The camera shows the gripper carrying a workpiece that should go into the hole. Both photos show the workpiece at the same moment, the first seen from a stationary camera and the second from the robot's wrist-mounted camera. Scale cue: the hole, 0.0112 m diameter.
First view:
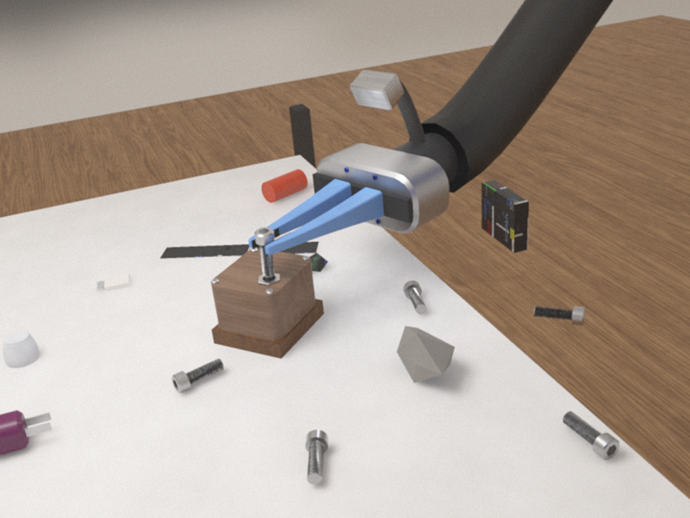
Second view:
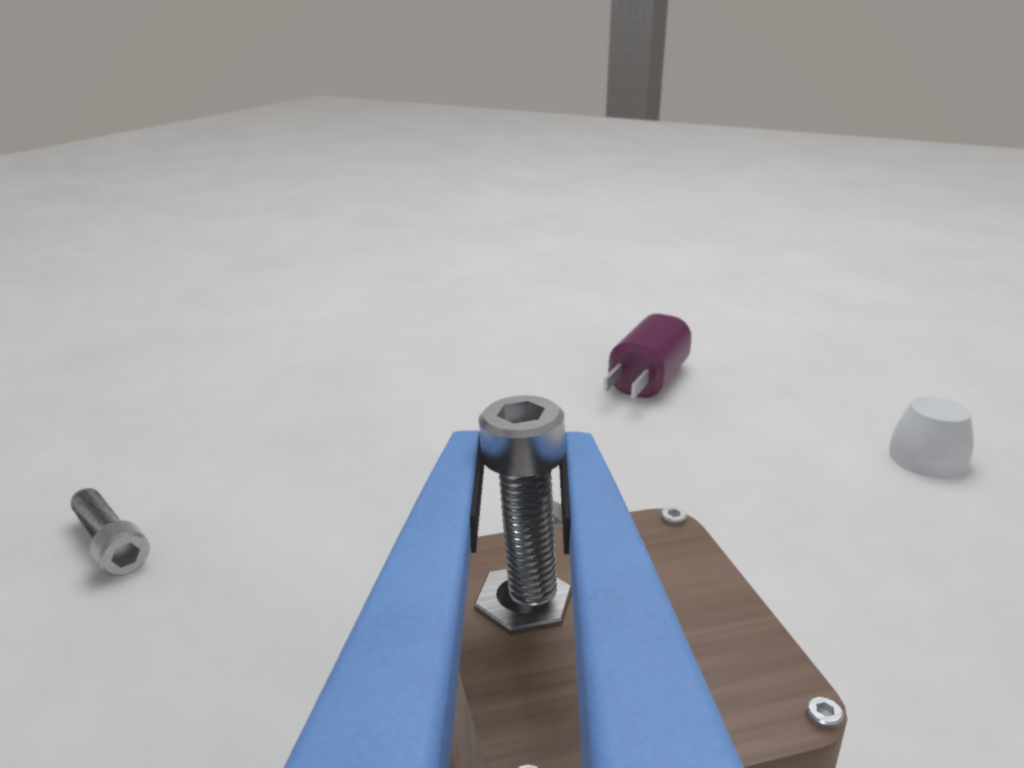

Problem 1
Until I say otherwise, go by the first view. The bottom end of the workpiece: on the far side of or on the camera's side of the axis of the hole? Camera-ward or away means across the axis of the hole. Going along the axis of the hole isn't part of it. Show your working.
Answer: The first view: tip at (268, 274), hole at (269, 278)
The second view: tip at (532, 591), hole at (523, 594)
Let g be the gap along the axis, d the offset away from the first view's camera, and s the offset to the right in the first view
s ≈ 0.1 mm
In the first view it looks 2.9 mm out along the axis: 0.89 g + 0.47 d = 2.9
In the second view it looks 0.6 mm out along the axis: 0.76 g - 0.4 d - 0.51 s = 0.6
Solving: g = 2.1 mm, d = 2.3 mm
Final answer: Far side

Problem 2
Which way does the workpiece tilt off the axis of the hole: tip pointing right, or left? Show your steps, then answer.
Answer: Tip at (268, 274)
30 mm back along its center line: (265, 242)
If it were straight, that would be at (263, 241)
The difference has a component of 1.2 px right
At about 1.25 px/mm, that's 1.2 / 1.25 = 1.0 mm
Its top leans asin(1.0 / 30) = 2° that way, so its tip points left
Final answer: Left

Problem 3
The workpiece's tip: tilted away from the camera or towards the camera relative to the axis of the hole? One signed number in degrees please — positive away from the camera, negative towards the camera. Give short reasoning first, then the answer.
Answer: If it were straight, the workpiece would be seen about 63° from end-on
It's seen about 59° from end-on
Its top leans 63 - 59 = 4° towards the camera, so its tip points away from the camera
Final answer: +4

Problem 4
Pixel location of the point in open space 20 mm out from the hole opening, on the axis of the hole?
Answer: (266, 256)

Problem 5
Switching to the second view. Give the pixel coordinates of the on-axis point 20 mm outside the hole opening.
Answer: (524, 512)

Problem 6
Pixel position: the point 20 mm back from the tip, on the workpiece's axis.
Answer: (527, 507)

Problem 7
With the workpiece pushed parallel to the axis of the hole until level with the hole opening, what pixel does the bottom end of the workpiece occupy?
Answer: (532, 599)

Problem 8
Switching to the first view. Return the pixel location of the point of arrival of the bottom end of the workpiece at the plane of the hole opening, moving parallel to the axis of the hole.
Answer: (269, 276)
